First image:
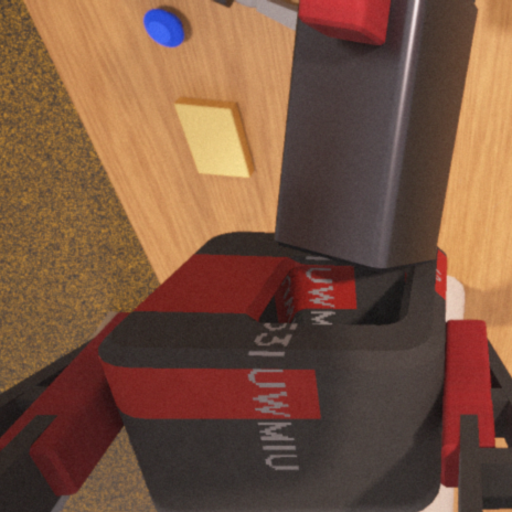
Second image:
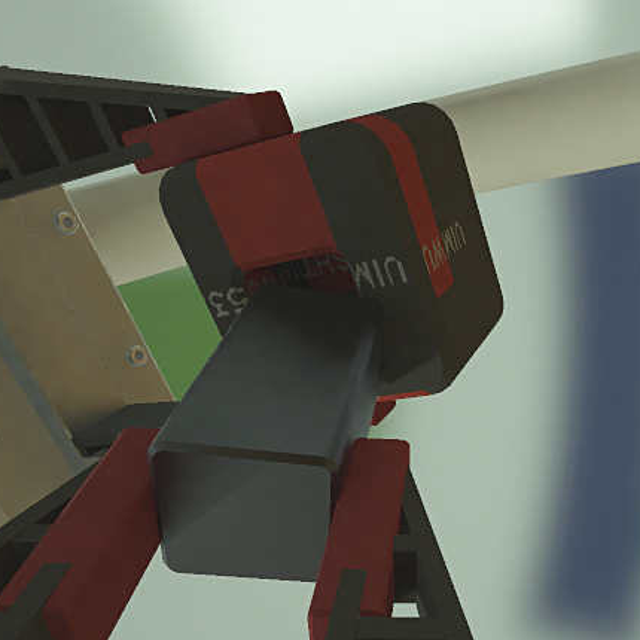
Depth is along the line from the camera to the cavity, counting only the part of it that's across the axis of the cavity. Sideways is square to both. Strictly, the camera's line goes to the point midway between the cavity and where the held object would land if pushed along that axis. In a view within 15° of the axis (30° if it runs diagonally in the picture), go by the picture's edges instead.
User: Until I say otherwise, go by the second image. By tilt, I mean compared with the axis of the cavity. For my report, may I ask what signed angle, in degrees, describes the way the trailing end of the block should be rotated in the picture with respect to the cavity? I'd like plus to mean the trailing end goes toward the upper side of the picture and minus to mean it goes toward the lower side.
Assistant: +13.6°
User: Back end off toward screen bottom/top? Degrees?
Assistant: Toward screen bottom, 13.6°
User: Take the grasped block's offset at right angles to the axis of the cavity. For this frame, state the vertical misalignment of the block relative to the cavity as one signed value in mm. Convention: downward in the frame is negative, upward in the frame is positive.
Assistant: -4 mm
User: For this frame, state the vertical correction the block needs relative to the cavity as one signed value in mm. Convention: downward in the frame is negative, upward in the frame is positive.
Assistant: +4 mm
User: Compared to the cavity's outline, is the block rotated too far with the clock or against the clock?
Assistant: with
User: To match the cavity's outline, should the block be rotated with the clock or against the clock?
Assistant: against
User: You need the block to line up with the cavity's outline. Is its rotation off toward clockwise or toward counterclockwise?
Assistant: It's off toward clockwise.
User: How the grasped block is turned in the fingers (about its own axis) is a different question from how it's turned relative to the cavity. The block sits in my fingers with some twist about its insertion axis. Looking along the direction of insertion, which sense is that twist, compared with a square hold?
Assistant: Clockwise
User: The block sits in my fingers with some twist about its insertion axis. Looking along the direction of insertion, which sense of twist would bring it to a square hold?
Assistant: Counterclockwise
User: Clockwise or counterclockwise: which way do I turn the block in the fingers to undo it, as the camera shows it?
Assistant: counterclockwise
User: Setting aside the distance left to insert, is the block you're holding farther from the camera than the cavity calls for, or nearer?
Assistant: Nearer
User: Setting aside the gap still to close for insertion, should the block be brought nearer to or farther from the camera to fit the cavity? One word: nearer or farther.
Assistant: farther
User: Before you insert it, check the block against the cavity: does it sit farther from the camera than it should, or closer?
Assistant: Closer
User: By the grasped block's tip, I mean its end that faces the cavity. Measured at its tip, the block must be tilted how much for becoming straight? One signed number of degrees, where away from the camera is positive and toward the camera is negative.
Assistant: -11.0°
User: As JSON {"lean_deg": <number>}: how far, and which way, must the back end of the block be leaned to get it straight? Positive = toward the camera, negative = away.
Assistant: {"lean_deg": -11.0}
